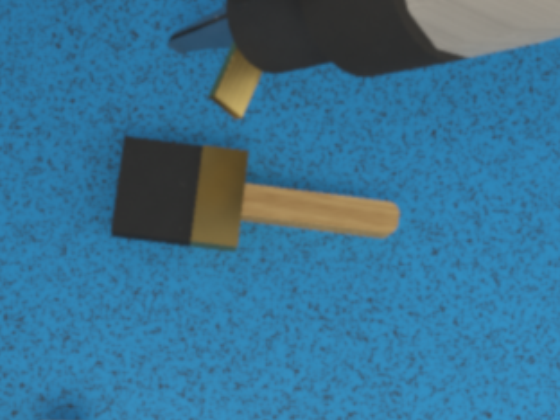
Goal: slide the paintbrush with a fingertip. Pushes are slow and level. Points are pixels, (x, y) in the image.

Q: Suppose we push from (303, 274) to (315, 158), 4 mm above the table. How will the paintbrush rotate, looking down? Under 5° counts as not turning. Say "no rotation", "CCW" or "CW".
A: CCW
